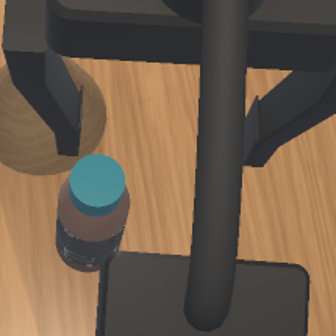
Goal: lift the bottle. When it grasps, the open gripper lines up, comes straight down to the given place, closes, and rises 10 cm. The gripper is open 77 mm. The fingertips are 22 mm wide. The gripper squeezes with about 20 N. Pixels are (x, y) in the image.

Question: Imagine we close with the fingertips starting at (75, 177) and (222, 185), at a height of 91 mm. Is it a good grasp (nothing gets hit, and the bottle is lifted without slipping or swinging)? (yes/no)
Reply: no
